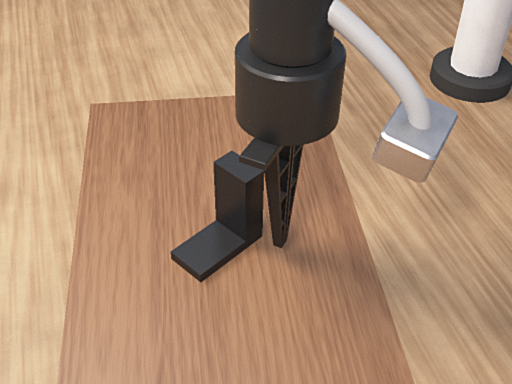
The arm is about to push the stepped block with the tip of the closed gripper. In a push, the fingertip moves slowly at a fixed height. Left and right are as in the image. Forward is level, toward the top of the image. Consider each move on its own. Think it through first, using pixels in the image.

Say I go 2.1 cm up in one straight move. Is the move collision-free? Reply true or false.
Path of the gripper's tip: [280, 242] to [281, 224]
Height above the table: 1.6 cm to 3.6 cm
Nothing is in the way.
Answer: true

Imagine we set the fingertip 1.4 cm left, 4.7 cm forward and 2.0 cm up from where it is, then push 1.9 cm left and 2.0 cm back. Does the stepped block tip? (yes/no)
Center of mass: [231, 212]
Path: [262, 185] to [239, 201]
The push is 3.5 cm up, and the edge of the base is 5.2 cm past the center of mass.
Tipping takes table friction over about 1.5, and most tables have less.
Answer: no

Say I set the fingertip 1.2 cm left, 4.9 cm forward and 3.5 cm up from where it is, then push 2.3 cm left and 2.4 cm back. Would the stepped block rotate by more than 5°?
Center of mass: [231, 212]
Path: [265, 170] to [236, 190]
The line of the push goes through the center of mass.
That leaves almost no lever to turn it.
Answer: No
